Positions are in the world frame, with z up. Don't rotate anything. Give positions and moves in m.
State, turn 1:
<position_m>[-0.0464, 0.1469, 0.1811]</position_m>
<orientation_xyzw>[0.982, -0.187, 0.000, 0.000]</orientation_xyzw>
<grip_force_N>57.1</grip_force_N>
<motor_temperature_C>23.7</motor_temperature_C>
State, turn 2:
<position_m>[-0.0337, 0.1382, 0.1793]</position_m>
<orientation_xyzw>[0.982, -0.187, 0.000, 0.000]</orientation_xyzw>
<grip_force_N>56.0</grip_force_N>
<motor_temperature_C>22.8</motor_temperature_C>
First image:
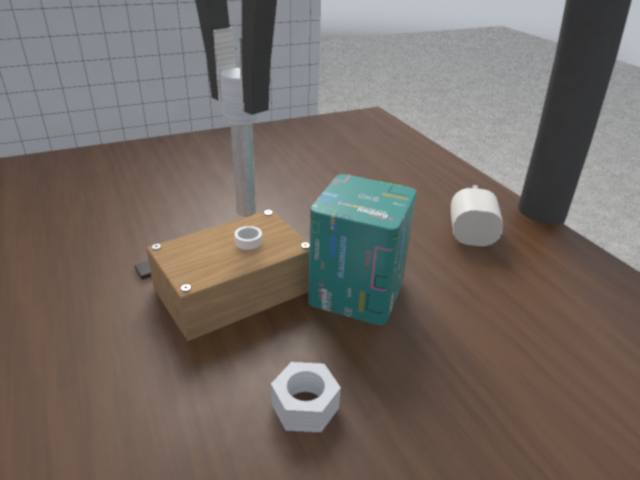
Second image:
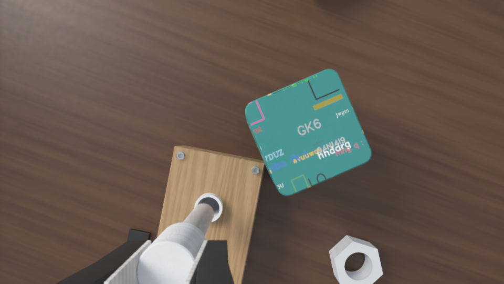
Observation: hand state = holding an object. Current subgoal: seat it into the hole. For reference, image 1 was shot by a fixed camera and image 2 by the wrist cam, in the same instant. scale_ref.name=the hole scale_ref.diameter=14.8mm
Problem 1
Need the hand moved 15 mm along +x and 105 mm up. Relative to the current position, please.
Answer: [0.0150, 0.0000, 0.1050]
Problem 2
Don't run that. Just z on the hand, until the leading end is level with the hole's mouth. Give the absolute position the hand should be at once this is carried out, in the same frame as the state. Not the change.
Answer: [-0.0337, 0.1382, 0.1630]
